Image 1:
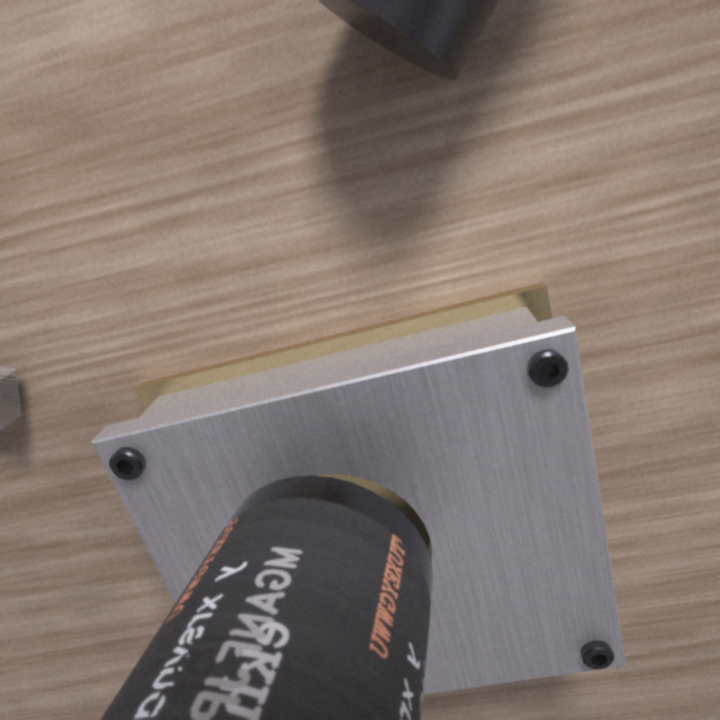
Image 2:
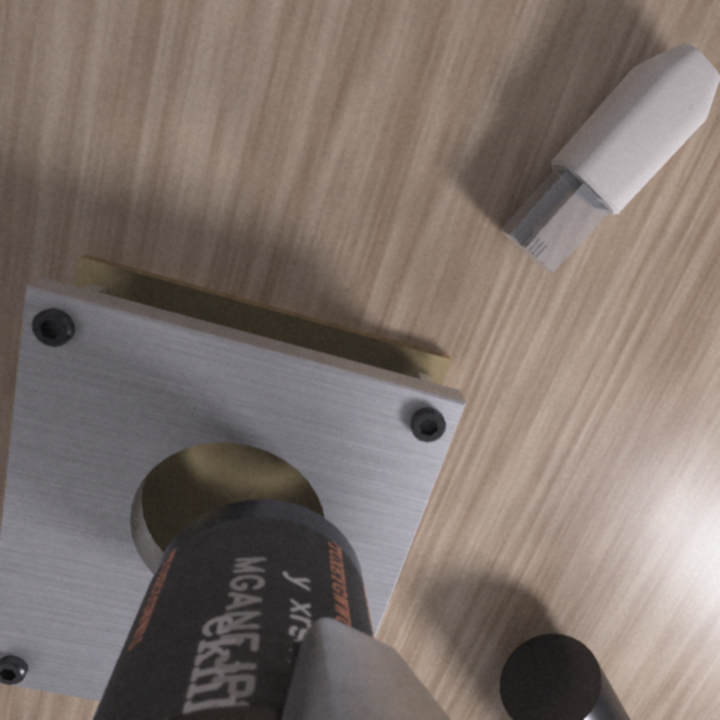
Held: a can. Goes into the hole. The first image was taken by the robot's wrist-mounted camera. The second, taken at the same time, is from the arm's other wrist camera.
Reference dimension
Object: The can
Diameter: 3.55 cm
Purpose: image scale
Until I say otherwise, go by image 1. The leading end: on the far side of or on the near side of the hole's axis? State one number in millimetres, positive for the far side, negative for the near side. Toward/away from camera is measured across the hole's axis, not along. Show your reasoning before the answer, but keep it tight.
Image 1: leading end at (328, 558), hole at (336, 554)
Image 2: leading end at (261, 587), hole at (228, 529)
Let g be the gap along the axis, d the offset away from image 1's camera, and s the offset to the right in image 1
s ≈ -1.3 mm
In image 1 it looks 0.8 mm out along the axis: 0.66 g + 0.75 d + 0.01 s = 0.8
In image 2 it looks 7.9 mm out along the axis: 0.61 g - 0.29 d + 0.74 s = 7.9
Solving: g = 10.6 mm, d = -8.2 mm
Final answer: -8.2
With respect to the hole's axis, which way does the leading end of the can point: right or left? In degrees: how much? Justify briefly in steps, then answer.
Leading end at (328, 558)
20 mm back along its center line: (294, 659)
If it were straight, that would be at (312, 662)
The difference has a component of 19.1 px left
At about 7.33 px/mm, that's 19.1 / 7.33 = 2.6 mm
Its tail end leans asin(2.6 / 20) = 7° that way, so its leading end points right
Final answer: 7° right
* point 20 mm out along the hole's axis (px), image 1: (324, 642)
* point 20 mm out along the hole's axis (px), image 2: (204, 608)
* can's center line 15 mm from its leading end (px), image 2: (254, 650)
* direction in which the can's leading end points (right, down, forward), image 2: [-0.11, -0.22, 0.97]
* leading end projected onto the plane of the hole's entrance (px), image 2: (268, 547)
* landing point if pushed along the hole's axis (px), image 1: (335, 518)
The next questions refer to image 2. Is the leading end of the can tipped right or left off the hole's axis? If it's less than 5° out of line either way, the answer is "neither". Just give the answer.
neither
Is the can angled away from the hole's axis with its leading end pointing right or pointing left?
left
